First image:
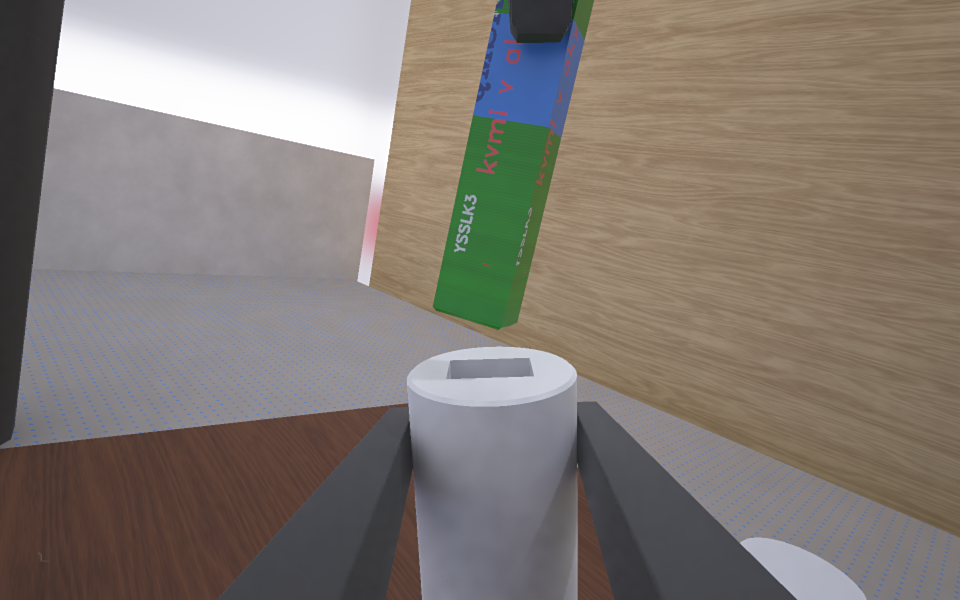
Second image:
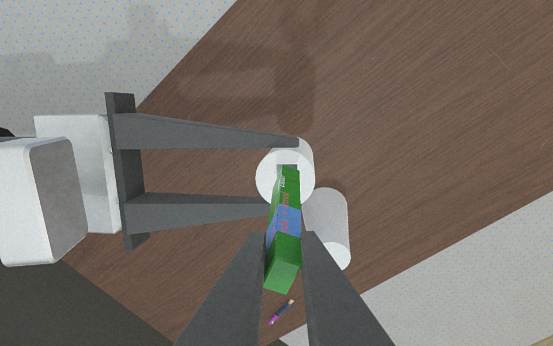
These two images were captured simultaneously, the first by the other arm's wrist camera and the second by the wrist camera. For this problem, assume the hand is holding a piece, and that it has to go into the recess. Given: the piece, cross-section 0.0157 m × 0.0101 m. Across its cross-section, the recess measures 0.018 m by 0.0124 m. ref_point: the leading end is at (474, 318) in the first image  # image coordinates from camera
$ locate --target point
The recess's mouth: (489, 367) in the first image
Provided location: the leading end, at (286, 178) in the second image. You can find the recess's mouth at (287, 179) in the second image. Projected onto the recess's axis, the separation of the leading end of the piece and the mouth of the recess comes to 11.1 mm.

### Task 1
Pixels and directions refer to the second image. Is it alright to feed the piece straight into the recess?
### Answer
No. Swing the piece's back end 2° left and 15° up in the image, pivoting on its leading end. Roll it 22° counterclockwise, as seen from its back end. Move the piece 2.8 mm down in the image. Then guide it straight in.

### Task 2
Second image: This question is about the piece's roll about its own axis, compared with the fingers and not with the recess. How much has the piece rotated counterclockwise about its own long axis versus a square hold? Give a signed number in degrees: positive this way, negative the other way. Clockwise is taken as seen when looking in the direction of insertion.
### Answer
-21

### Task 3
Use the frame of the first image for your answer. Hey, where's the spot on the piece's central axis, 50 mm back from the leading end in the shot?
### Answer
(529, 74)

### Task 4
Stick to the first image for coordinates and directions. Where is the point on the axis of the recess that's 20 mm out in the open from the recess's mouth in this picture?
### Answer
(486, 276)

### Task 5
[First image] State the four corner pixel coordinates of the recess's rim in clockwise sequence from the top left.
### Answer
(450, 360), (529, 357), (534, 376), (445, 379)

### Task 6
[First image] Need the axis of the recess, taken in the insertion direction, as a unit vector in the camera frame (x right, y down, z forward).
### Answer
[0.04, 0.98, 0.20]

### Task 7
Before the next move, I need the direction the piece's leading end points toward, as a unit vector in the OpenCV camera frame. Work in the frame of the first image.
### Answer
[-0.22, 0.96, 0.16]

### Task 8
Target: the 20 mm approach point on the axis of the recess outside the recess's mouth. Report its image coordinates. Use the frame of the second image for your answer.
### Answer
(284, 187)

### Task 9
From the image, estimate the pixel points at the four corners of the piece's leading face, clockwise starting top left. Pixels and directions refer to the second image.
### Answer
(283, 165), (297, 170), (288, 191), (274, 186)

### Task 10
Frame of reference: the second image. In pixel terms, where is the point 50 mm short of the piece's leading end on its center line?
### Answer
(282, 234)

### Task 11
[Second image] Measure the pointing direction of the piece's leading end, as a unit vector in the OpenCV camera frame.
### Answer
[0.05, -0.45, 0.89]

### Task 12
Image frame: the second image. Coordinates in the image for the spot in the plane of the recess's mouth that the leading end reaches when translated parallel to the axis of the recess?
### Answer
(287, 174)

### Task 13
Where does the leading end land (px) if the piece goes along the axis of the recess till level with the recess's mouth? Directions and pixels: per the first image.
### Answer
(476, 368)
